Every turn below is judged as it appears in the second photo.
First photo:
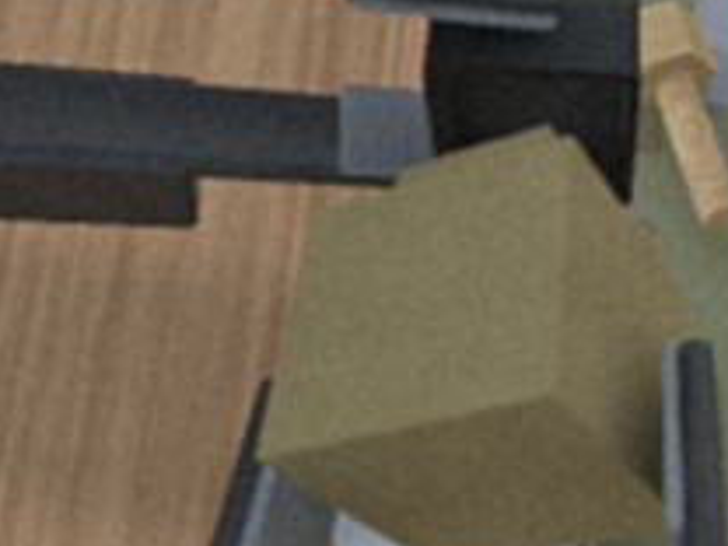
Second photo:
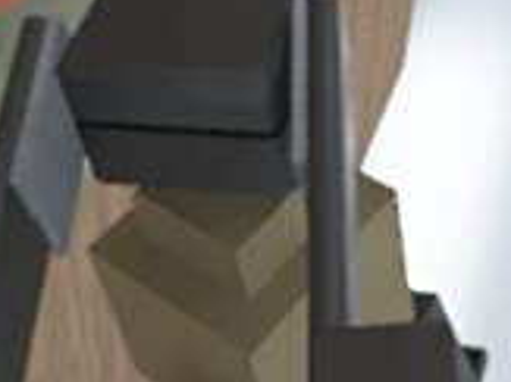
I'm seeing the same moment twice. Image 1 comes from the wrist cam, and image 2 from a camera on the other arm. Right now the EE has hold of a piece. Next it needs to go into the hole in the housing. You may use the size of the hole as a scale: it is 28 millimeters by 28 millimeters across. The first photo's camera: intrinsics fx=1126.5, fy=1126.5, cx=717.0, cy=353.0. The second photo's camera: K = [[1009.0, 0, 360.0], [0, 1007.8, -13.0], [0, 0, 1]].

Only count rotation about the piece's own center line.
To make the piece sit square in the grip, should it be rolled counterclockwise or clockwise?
counterclockwise
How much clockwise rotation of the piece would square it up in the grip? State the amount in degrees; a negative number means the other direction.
-17
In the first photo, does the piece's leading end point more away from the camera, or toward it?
away
